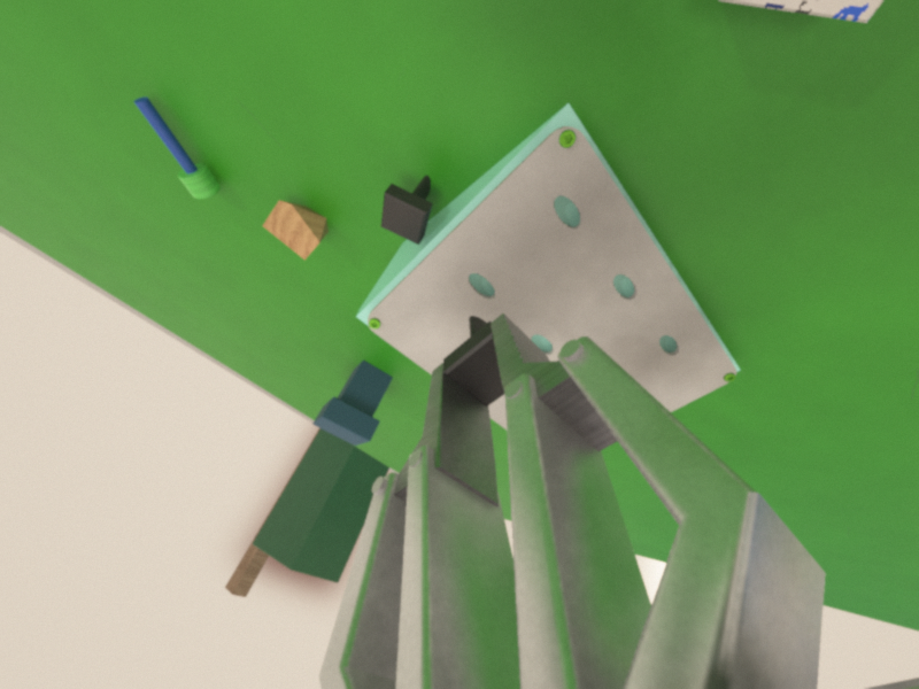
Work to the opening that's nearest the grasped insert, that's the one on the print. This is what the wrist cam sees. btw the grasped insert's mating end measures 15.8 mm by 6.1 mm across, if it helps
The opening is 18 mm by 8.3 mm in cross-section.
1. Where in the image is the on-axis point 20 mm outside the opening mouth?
x=485, y=306
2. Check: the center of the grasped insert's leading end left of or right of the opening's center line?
Left
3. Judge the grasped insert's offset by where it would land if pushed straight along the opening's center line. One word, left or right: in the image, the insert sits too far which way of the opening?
left
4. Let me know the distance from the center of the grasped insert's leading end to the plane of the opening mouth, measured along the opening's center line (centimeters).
4.1 cm
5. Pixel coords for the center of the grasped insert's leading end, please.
x=483, y=328
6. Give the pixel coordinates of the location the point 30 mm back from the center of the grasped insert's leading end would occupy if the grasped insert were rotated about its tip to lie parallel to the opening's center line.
x=489, y=377
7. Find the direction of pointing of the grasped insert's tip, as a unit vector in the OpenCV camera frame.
[-0.01, -0.54, 0.84]
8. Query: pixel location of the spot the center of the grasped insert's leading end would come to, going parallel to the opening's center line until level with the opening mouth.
x=477, y=284
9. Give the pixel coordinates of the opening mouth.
x=482, y=286
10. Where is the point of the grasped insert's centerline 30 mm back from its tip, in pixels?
x=489, y=373
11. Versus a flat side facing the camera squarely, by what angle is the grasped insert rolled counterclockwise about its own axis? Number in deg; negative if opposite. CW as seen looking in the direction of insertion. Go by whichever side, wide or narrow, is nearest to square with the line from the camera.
35
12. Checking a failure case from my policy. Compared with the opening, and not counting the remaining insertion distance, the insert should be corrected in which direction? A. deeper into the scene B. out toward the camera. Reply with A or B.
A
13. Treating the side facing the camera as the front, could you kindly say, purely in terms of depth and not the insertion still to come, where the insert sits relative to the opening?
In front of it
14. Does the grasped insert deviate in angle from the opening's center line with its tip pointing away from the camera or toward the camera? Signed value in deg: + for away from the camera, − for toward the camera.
4
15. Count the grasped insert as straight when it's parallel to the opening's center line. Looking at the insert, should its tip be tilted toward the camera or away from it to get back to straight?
toward
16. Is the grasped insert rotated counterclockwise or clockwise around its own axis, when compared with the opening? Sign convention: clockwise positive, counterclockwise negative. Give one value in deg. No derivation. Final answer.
0
